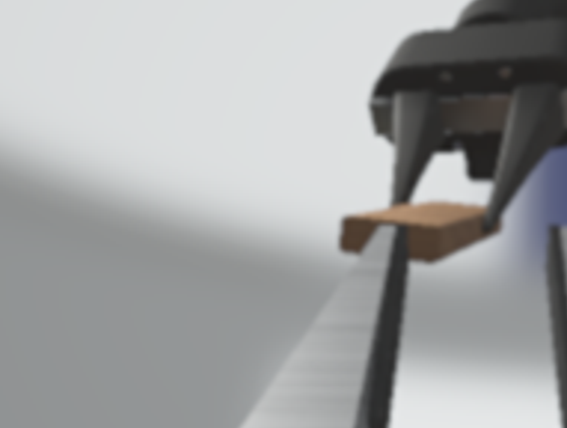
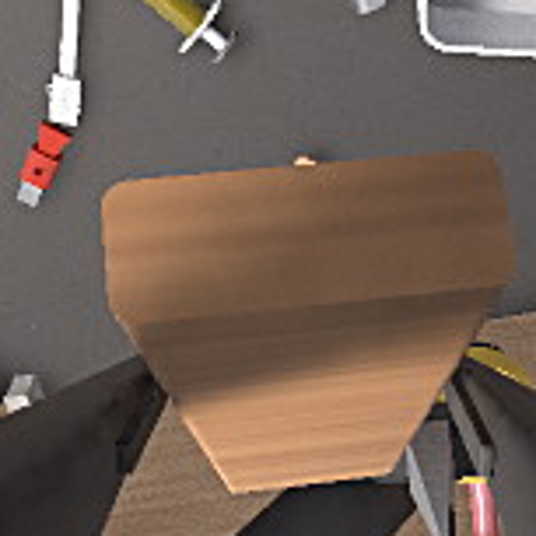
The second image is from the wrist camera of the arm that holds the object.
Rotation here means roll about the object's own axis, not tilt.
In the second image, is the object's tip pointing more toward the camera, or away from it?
Away

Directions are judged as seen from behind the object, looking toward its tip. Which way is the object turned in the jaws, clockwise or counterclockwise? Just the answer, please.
Counterclockwise

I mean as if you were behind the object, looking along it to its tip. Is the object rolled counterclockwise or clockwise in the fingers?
Counterclockwise
